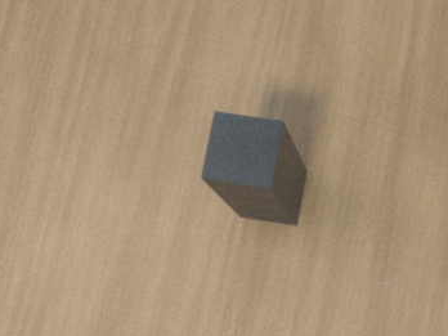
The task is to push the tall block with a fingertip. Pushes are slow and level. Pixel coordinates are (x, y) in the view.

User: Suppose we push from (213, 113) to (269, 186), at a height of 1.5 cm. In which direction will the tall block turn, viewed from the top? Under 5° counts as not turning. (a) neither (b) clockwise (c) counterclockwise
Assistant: a
